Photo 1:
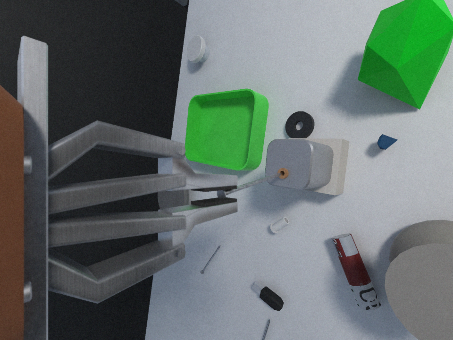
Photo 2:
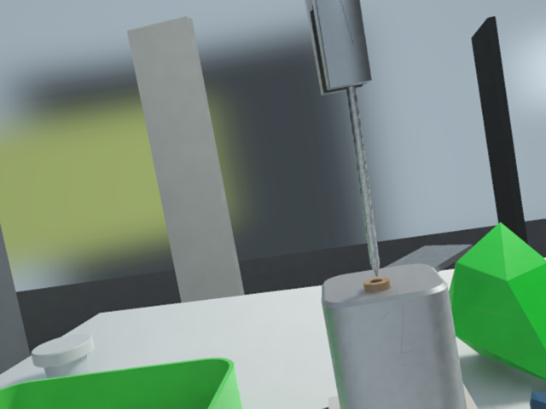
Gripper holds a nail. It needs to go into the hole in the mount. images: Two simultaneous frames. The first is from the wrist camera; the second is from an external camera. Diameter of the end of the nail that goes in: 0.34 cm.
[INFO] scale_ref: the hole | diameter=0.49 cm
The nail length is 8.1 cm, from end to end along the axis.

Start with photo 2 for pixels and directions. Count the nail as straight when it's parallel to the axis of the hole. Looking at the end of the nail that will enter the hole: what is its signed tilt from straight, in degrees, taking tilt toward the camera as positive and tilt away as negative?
-8.4°
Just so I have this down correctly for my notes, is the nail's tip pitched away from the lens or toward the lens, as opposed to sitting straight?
Away
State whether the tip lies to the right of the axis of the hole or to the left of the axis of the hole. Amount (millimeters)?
0.4 mm right
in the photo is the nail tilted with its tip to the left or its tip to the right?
left
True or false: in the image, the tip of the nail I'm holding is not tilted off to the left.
False
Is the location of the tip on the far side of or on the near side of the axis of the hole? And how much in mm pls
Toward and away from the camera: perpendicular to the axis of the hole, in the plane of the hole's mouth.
0.2 mm to the near side
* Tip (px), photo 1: (281, 173)
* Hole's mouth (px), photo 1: (282, 173)
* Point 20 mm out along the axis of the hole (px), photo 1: (270, 173)
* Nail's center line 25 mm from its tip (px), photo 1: (267, 178)
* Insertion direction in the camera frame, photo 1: [0.68, 0.00, 0.73]
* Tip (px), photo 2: (376, 276)
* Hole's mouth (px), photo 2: (376, 280)
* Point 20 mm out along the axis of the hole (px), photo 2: (367, 228)
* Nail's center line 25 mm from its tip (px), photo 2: (367, 212)
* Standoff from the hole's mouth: 1.7 mm
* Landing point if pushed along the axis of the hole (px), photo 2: (377, 280)
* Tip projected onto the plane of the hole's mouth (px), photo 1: (282, 173)
